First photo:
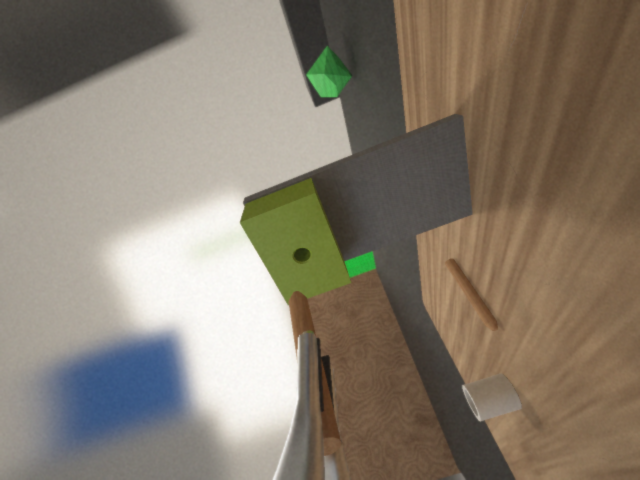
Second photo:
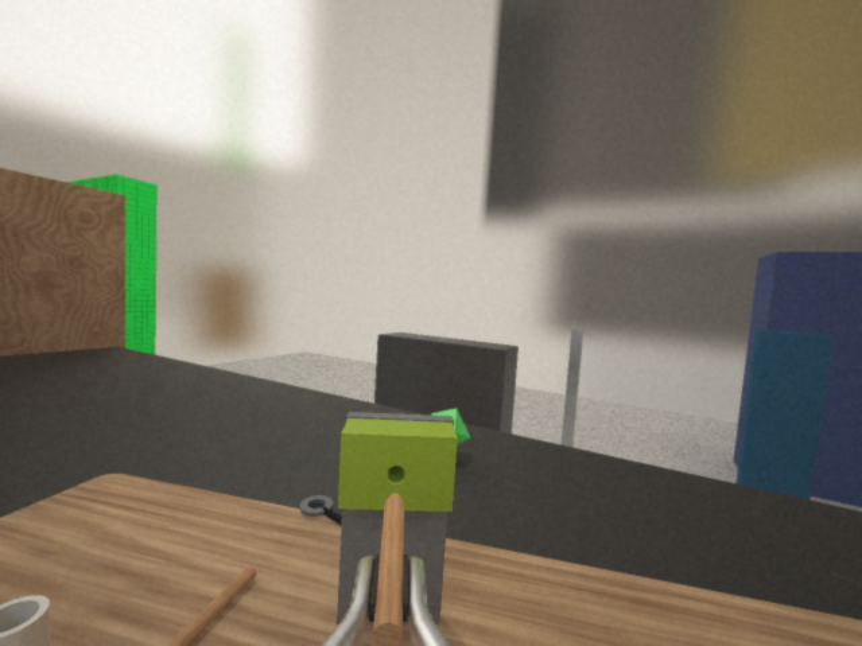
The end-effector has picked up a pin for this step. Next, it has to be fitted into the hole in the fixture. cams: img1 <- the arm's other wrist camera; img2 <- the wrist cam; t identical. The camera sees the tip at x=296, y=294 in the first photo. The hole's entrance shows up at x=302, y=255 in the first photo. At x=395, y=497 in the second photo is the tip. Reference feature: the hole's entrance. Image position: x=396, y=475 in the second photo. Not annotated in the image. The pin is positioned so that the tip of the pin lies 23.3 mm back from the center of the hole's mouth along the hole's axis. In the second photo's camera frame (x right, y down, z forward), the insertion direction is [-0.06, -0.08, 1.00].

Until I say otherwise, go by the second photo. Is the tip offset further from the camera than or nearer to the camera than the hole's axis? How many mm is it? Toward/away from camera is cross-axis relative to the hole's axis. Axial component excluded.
Nearer, 3.4 mm
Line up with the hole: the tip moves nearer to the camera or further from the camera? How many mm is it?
Further, 3.4 mm
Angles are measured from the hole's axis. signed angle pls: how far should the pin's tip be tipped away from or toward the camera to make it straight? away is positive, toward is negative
+5°
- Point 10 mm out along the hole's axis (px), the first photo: x=303, y=269
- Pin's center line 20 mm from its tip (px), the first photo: x=304, y=337
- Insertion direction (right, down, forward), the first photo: [-0.11, -0.49, 0.86]
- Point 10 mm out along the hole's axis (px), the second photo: x=395, y=487
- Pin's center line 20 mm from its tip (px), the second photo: x=392, y=538
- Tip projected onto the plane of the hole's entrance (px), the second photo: x=396, y=467
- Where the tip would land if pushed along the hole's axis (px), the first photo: x=294, y=258
